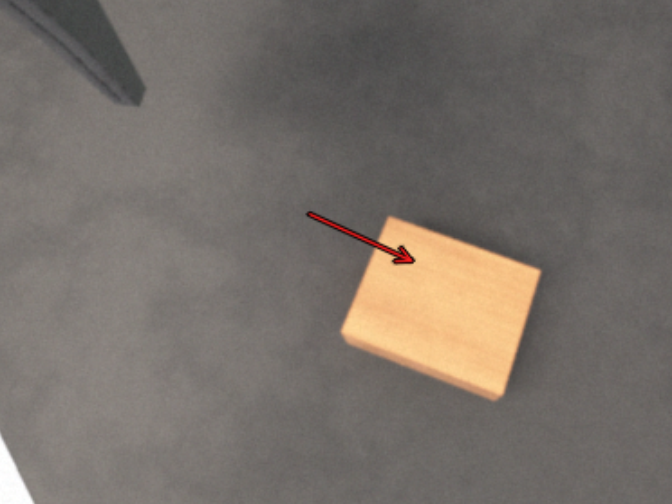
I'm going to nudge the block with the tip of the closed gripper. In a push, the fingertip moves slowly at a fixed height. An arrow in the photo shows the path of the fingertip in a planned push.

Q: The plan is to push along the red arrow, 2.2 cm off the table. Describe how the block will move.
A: It slides, and turns clockwise by about 10° (seen from above).
